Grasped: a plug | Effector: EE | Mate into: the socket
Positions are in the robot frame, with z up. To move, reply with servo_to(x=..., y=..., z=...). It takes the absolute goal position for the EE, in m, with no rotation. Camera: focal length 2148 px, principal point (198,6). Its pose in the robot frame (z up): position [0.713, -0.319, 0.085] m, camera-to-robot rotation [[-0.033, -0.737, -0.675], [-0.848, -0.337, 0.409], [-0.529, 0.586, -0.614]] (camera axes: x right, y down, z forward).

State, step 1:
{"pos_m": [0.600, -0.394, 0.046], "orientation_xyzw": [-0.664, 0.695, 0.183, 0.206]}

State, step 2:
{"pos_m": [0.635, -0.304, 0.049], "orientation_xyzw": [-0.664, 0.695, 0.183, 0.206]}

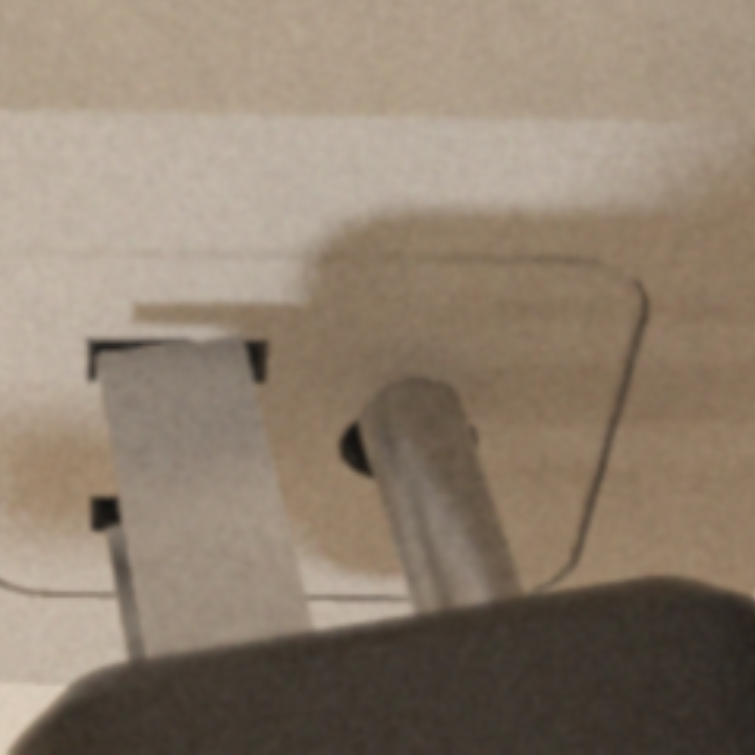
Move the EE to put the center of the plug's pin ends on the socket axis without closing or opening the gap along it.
servo_to(x=0.631, y=-0.304, z=0.049)

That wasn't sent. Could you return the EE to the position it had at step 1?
servo_to(x=0.600, y=-0.394, z=0.046)
